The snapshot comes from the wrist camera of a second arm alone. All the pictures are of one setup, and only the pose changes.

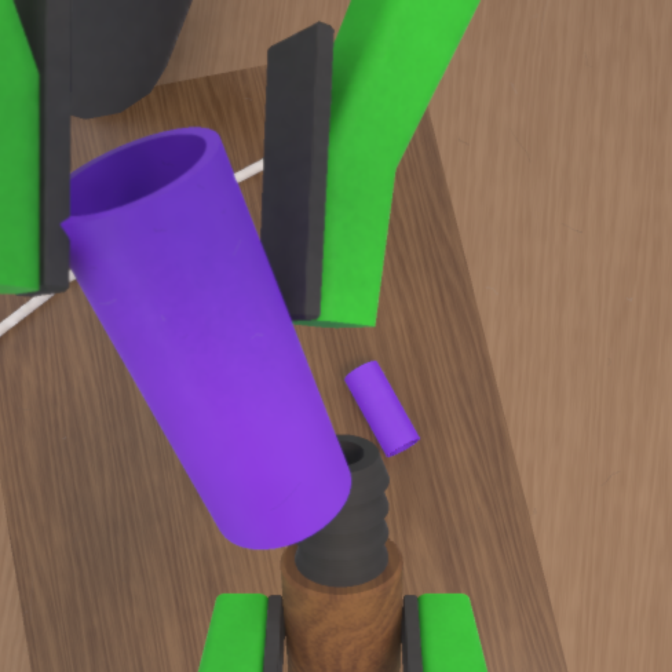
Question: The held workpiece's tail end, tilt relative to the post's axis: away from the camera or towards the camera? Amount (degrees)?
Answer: Towards, 10°

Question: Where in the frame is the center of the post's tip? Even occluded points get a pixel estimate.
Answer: [339, 453]

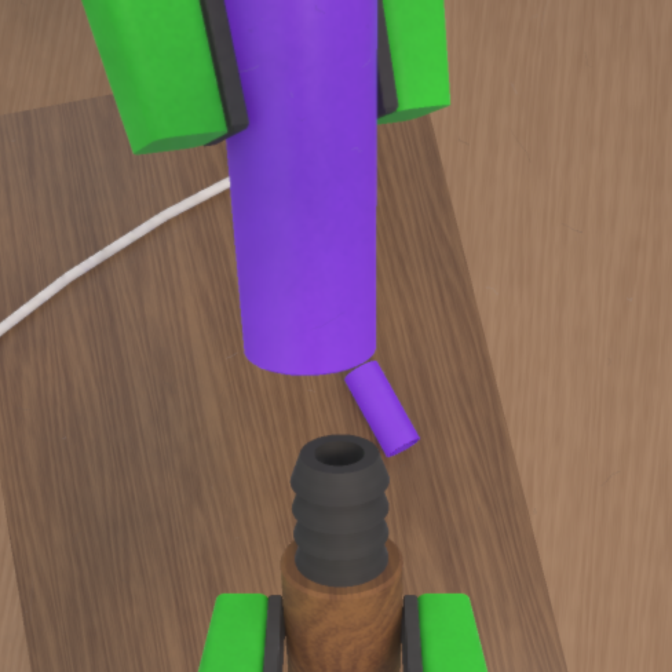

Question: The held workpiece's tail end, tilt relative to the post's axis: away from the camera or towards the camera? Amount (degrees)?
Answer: 0°

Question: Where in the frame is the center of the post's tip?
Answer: [339, 453]

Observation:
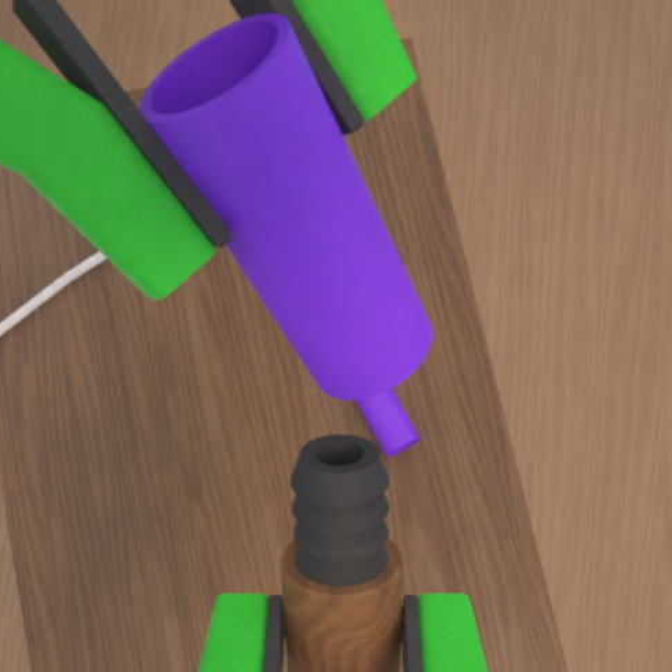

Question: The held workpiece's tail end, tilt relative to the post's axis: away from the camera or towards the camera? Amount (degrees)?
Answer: Towards, 20°

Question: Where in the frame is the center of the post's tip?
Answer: [339, 453]

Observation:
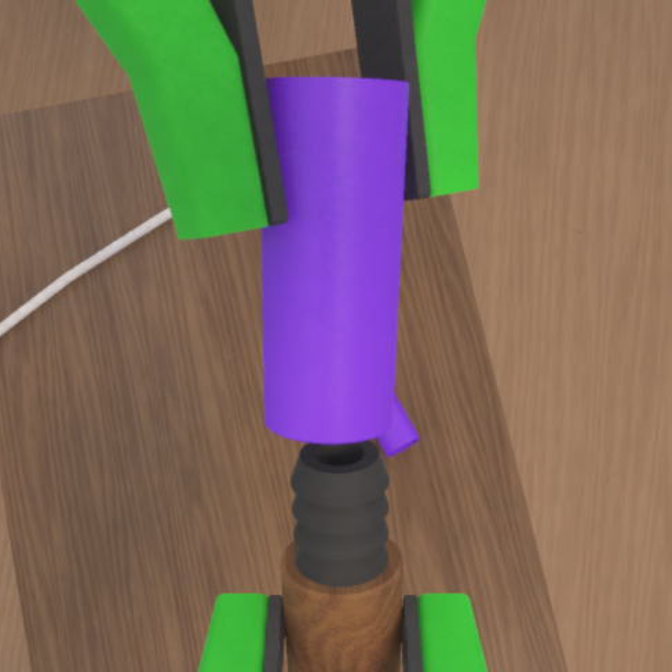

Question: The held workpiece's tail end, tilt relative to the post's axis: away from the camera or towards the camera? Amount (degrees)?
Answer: Away, 9°

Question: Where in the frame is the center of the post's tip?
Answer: [339, 453]

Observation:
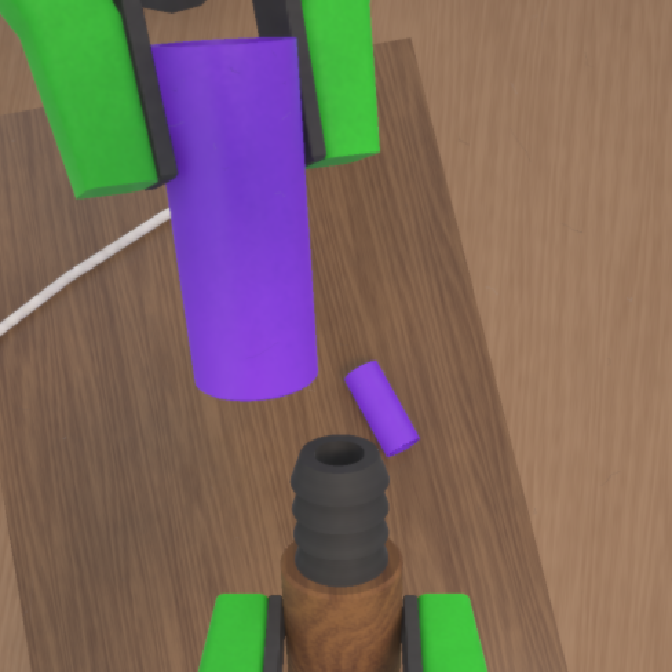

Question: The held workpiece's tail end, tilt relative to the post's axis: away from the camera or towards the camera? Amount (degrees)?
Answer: Away, 2°

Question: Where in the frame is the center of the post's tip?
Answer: [339, 453]

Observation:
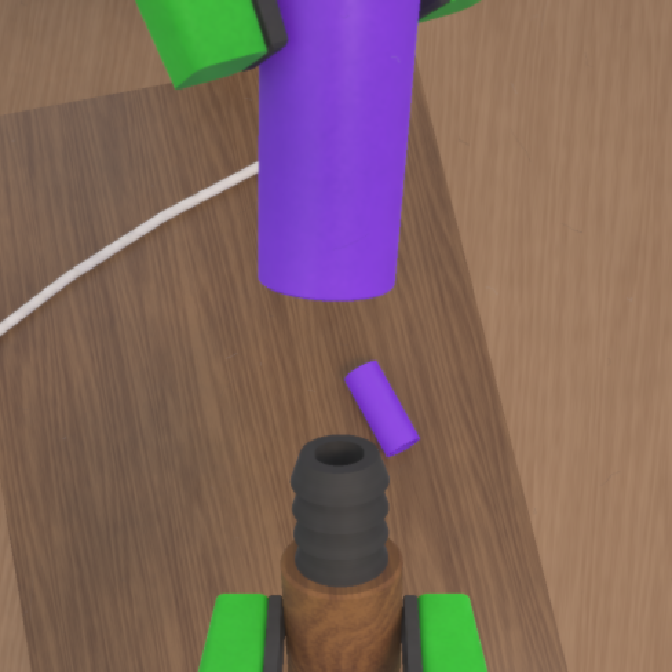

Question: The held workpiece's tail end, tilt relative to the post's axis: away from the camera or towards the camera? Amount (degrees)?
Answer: Away, 2°

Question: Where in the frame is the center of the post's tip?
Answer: [339, 453]

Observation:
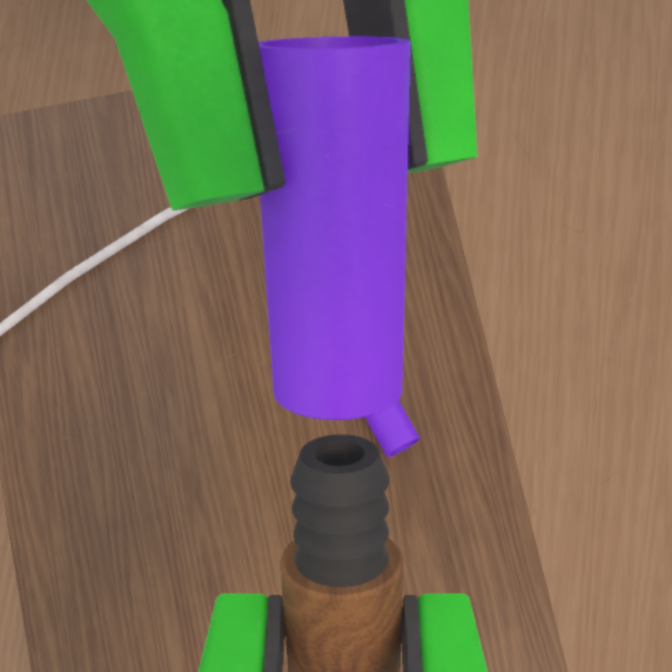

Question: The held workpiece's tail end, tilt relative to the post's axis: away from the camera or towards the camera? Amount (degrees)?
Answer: 0°

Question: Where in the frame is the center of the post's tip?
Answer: [339, 453]

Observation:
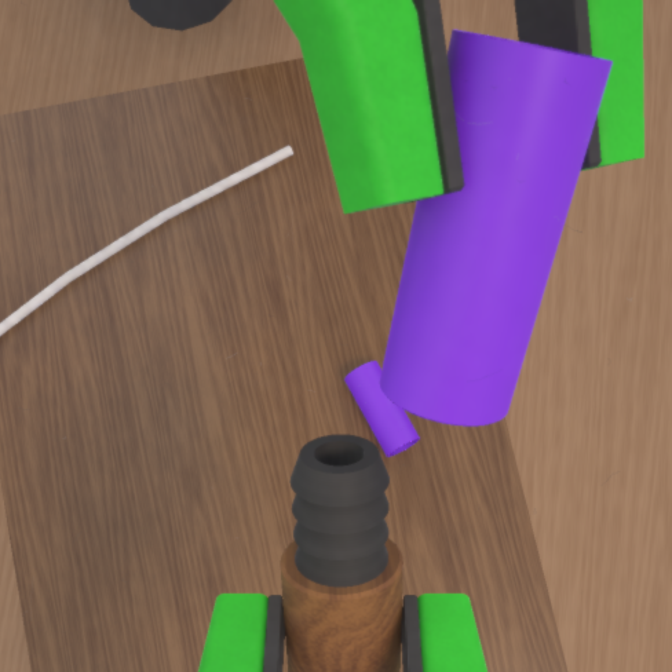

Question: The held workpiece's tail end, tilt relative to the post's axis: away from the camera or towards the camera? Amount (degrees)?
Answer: Away, 2°

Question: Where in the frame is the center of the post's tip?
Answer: [339, 453]
